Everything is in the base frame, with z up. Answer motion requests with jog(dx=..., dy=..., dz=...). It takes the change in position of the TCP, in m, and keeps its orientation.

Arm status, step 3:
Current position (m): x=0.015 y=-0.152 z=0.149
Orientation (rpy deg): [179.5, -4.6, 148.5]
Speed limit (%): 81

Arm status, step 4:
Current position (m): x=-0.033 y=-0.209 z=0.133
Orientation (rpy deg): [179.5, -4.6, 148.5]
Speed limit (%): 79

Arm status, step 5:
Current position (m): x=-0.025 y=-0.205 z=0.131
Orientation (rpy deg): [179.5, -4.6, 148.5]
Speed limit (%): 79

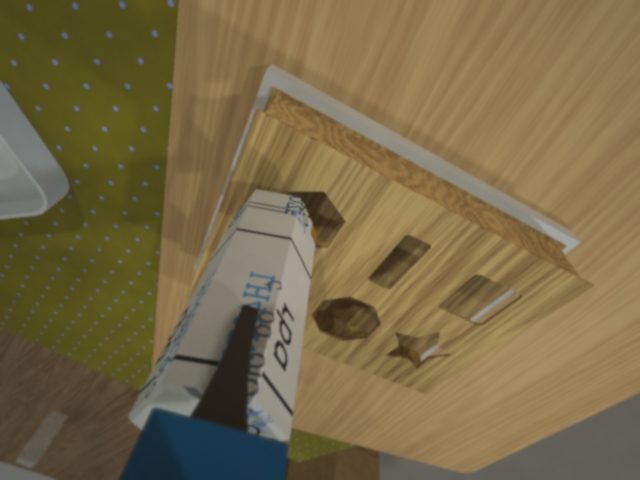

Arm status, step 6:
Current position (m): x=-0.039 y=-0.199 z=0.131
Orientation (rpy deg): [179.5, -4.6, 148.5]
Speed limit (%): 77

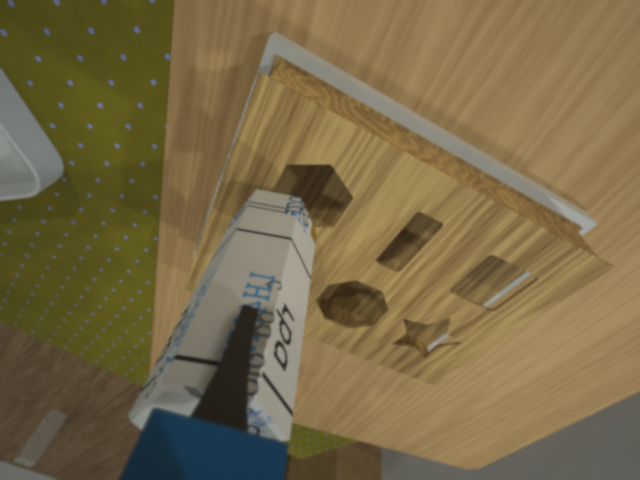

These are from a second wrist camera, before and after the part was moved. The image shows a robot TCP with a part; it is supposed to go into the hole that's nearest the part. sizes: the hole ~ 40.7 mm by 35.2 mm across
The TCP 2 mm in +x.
jog(dx=0.002, dy=0.000, dz=0.000)
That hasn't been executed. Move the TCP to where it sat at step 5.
jog(dx=0.014, dy=-0.006, dz=0.000)
